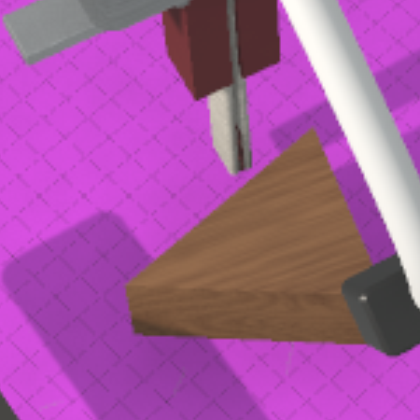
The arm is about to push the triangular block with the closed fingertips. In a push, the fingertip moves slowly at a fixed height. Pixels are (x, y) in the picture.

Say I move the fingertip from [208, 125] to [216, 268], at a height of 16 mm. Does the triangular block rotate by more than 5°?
Yes
